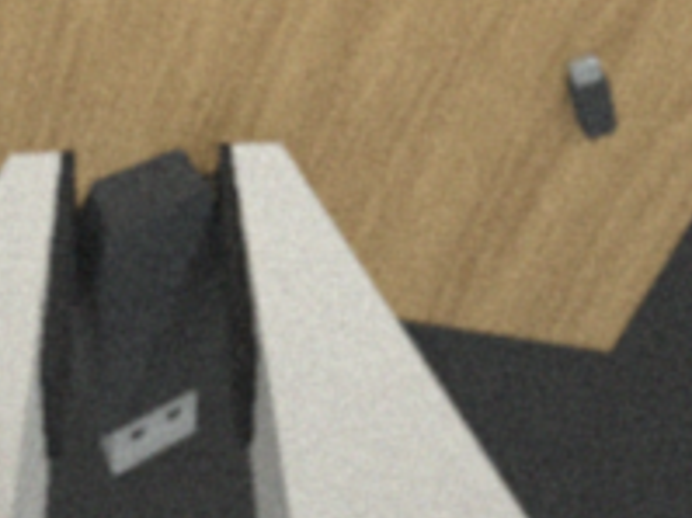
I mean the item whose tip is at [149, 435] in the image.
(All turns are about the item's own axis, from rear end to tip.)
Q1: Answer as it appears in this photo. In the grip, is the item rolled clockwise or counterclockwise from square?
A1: Counterclockwise
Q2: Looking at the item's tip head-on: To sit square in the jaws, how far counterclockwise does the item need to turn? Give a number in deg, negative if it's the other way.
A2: 24
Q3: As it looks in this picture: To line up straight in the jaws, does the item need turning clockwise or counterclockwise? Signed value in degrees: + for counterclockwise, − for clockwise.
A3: -24
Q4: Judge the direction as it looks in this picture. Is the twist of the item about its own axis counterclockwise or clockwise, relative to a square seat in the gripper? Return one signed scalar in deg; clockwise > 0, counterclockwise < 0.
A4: -24
